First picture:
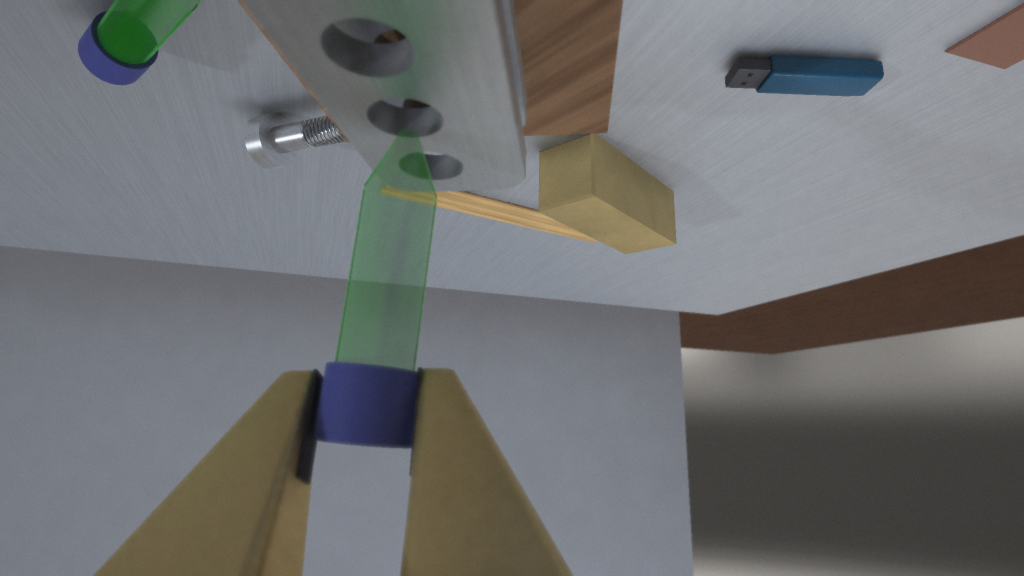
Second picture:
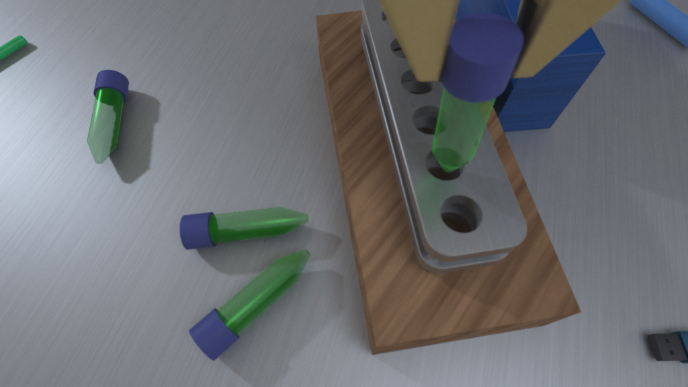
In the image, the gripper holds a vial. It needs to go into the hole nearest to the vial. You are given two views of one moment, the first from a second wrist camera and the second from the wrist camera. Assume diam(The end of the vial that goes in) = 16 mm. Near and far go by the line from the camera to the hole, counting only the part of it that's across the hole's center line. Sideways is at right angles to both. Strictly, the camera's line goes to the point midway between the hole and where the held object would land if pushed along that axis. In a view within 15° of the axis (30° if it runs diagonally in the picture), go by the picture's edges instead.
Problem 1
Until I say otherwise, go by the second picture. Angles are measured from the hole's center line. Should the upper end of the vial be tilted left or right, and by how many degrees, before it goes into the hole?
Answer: Right, 3.8 degrees
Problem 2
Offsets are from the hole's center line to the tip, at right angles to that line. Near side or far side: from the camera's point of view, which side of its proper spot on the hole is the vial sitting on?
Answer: Near side
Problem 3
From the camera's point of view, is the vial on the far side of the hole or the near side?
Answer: The near side
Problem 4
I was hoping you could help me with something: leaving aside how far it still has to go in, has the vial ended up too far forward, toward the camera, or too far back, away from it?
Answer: forward
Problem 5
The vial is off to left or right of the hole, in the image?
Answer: Right
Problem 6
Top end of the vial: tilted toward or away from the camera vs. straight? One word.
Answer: toward
